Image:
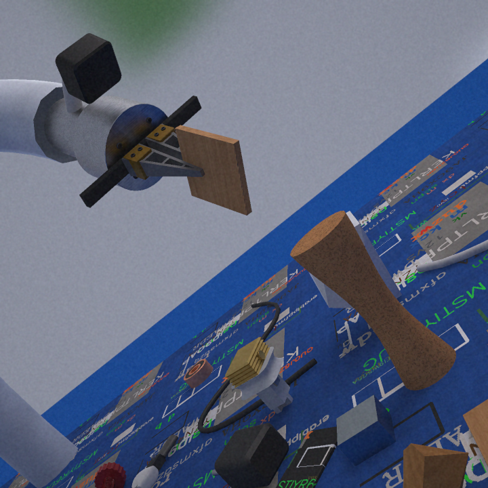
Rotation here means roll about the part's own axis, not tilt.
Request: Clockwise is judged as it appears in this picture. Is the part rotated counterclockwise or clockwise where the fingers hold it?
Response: Clockwise
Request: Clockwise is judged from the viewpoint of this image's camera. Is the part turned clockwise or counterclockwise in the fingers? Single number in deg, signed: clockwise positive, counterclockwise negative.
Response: 12
